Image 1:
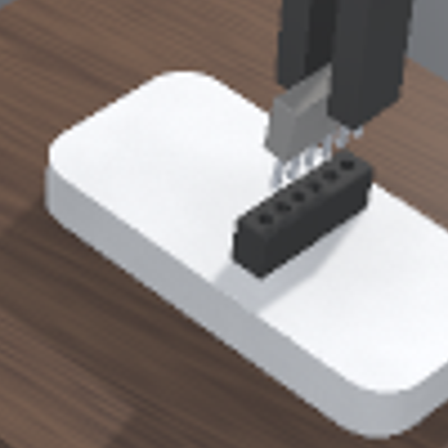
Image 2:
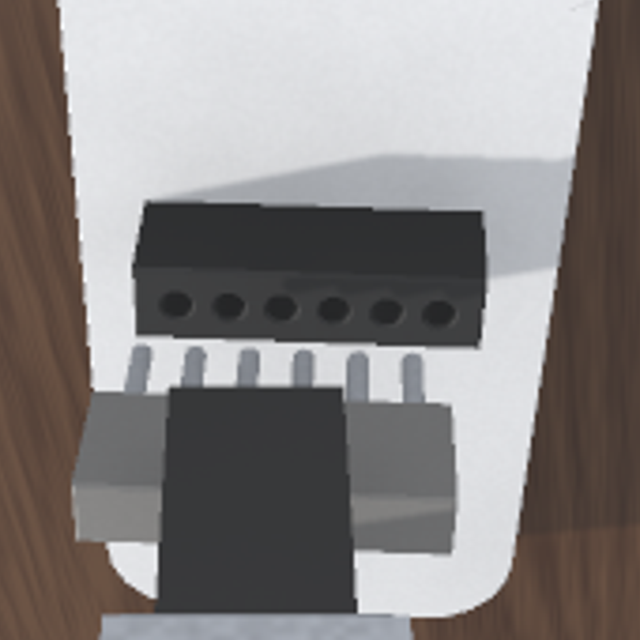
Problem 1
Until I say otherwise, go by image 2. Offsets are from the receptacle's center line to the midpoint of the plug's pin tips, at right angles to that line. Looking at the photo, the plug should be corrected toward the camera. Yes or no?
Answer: Yes
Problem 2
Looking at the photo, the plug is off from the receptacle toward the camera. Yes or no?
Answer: No
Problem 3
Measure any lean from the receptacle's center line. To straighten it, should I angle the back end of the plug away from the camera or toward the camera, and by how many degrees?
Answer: Away from the camera, 5 degrees
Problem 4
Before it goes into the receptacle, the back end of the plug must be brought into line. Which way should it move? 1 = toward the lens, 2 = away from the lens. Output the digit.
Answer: 2
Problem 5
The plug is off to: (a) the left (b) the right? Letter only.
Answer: a
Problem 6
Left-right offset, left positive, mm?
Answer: 2.7 mm
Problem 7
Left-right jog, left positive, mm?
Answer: -2.7 mm
